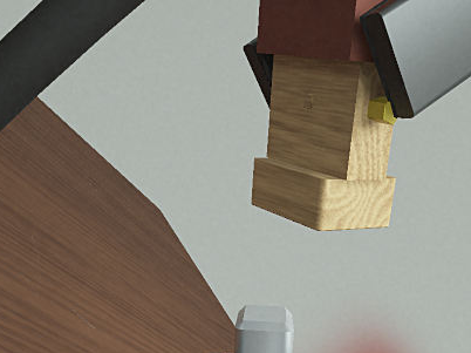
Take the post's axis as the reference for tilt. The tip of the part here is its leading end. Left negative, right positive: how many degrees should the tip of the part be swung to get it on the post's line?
1.5°

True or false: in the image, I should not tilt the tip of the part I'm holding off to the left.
True

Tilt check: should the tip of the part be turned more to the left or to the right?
right

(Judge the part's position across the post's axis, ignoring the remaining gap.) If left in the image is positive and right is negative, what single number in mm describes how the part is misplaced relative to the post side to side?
-11.9 mm

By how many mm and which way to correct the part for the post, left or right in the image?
11.9 mm left

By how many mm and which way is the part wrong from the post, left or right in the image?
11.9 mm right

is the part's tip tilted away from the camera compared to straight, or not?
yes

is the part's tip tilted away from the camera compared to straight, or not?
yes

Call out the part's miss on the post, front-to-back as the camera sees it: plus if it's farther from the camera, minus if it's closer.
-4.7 mm

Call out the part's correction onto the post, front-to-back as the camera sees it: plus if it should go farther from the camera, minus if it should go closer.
+4.7 mm
